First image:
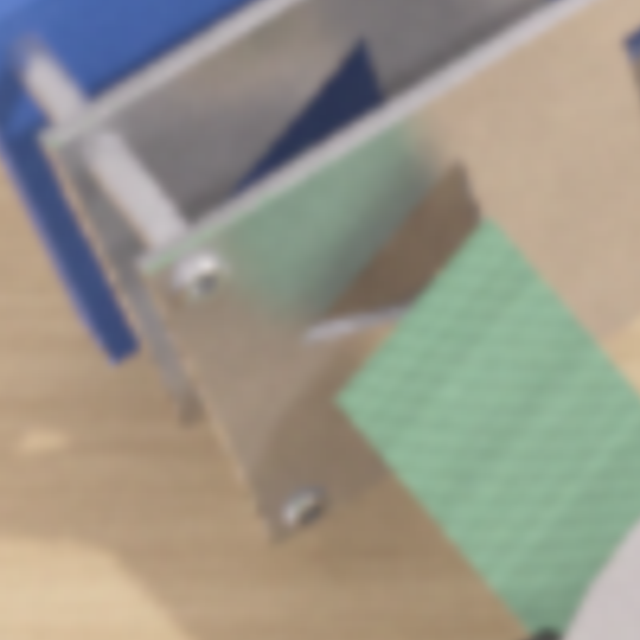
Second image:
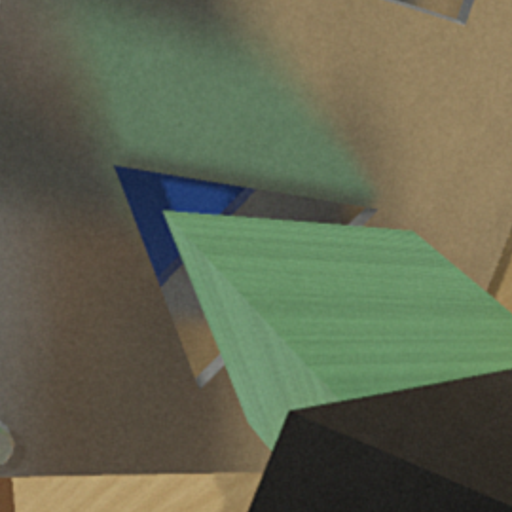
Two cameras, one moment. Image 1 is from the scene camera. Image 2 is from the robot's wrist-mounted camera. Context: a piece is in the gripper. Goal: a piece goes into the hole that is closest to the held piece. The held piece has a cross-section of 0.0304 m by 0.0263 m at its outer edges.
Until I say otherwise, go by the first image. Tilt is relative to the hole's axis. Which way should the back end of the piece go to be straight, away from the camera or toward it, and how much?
Toward the camera, 4.9 degrees.

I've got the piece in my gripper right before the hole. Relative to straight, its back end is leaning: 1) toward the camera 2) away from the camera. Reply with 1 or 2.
2

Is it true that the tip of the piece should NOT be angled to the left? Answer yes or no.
yes

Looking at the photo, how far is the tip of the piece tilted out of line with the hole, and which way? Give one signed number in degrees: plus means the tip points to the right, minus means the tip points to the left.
-1.5°

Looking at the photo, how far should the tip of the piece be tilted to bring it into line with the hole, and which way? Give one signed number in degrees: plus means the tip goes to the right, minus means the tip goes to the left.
1.5°

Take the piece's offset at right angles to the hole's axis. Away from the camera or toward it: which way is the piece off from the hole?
away

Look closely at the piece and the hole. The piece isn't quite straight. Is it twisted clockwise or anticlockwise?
anticlockwise
